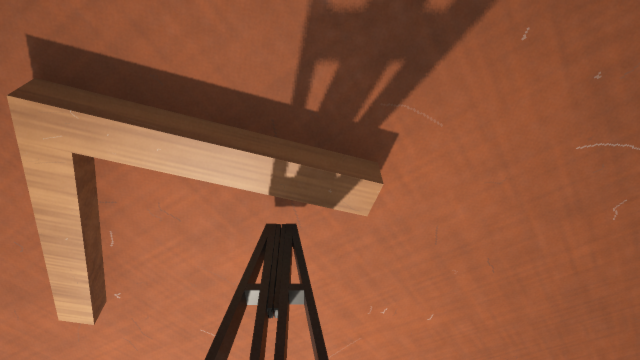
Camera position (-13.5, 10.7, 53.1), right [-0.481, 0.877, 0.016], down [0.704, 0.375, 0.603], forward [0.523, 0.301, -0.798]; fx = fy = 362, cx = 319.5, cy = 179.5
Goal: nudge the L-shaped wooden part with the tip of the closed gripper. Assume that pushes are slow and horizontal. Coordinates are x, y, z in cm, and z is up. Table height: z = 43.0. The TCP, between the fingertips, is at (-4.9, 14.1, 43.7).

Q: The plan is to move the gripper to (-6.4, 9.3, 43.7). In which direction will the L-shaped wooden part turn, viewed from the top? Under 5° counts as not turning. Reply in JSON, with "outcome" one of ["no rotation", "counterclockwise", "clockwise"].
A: {"outcome": "counterclockwise"}
